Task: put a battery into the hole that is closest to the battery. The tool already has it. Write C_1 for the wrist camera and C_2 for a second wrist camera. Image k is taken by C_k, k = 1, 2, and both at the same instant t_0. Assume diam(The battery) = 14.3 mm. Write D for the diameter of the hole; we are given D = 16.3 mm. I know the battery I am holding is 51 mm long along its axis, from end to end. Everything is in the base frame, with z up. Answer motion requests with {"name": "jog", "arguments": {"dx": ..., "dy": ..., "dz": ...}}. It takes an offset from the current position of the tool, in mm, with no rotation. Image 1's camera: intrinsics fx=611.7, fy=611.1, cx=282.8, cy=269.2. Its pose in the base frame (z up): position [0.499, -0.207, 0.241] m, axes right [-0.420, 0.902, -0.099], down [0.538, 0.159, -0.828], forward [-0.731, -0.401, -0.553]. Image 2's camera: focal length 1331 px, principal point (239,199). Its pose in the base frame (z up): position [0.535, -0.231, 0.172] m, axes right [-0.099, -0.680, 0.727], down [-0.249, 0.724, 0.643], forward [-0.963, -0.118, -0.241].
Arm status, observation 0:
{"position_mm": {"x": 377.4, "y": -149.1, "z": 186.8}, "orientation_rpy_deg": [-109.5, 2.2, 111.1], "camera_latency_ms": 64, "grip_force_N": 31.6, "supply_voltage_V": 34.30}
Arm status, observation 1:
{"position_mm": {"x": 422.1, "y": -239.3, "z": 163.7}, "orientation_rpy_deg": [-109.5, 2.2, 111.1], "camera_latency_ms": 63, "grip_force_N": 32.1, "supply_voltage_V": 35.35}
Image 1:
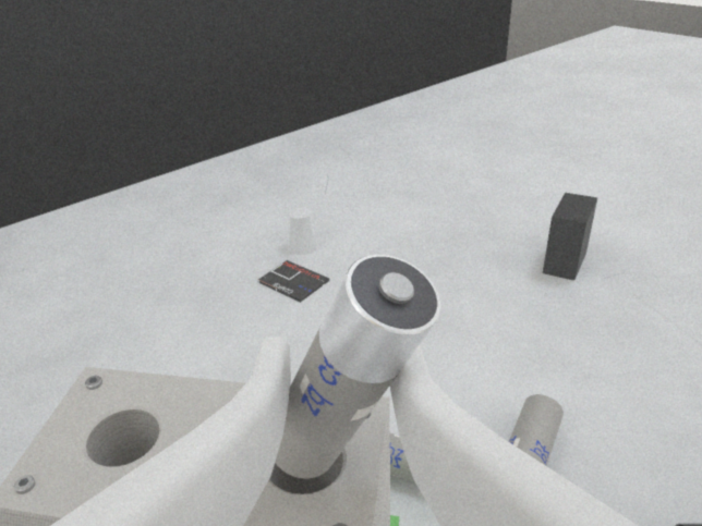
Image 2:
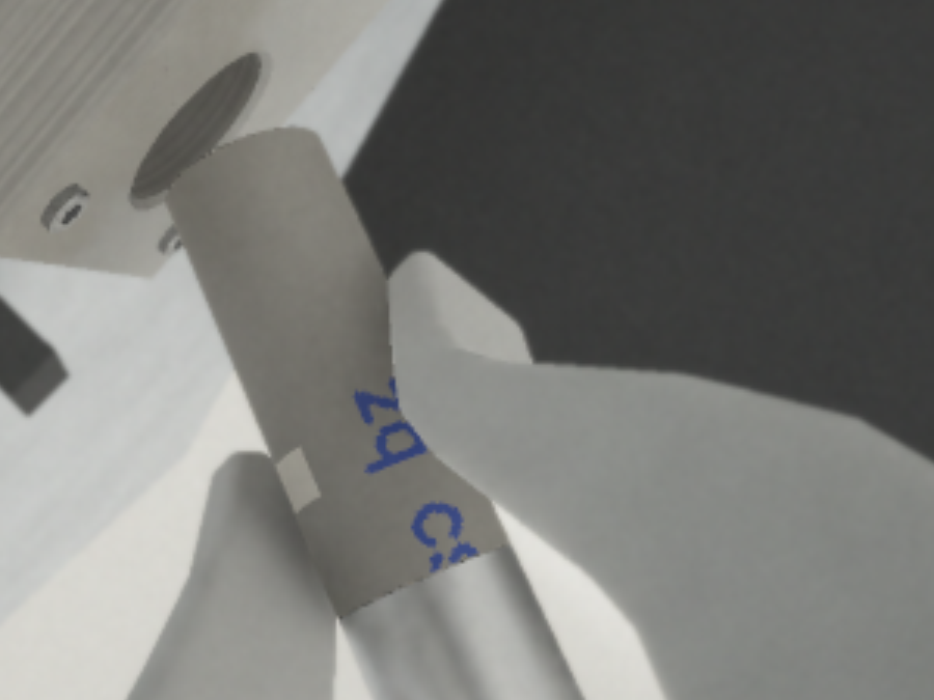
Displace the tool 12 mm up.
{"name": "jog", "arguments": {"dx": 0.0, "dy": 0.0, "dz": 12.0}}
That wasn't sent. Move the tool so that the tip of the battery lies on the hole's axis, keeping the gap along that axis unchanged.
{"name": "jog", "arguments": {"dx": -0.7, "dy": -0.3, "dz": 0.0}}
